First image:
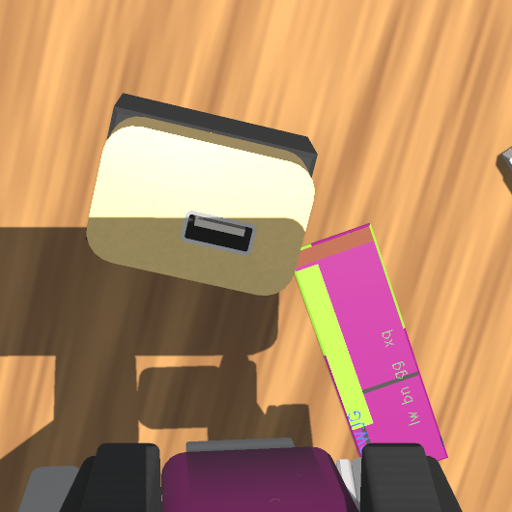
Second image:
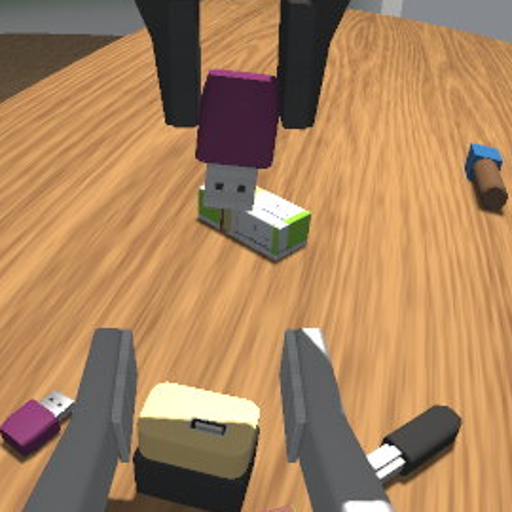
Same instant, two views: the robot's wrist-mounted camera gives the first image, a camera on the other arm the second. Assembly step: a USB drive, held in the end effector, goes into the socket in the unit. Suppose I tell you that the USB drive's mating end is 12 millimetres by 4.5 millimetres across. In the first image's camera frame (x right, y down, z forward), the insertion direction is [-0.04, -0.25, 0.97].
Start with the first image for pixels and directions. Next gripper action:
Swing the USB drive's rear end 3° left and 6° down in the image, pivoting on its tip. Twist it 14° clockwise, as seen from its rear end. Move the USB drive 2 mm left and 5 mm up in the image. Then slide it straight in.
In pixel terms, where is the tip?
(239, 458)
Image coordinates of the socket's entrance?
(218, 233)
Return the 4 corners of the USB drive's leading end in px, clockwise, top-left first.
(185, 441), (291, 436), (291, 474), (186, 479)
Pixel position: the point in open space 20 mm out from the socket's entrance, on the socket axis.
(219, 260)
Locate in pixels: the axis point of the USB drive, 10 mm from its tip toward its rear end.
(247, 489)
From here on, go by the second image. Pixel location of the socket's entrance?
(208, 426)
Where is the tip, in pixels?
(227, 206)
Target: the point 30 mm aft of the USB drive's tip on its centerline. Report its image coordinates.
(242, 84)
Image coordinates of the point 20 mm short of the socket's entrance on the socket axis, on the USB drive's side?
(210, 386)
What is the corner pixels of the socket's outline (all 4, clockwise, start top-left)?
(193, 417), (227, 425), (223, 435), (189, 427)
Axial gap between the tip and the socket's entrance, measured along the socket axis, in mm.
88 mm
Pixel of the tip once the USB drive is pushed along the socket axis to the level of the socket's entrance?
(212, 437)
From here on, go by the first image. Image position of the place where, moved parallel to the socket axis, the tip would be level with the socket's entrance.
(227, 258)
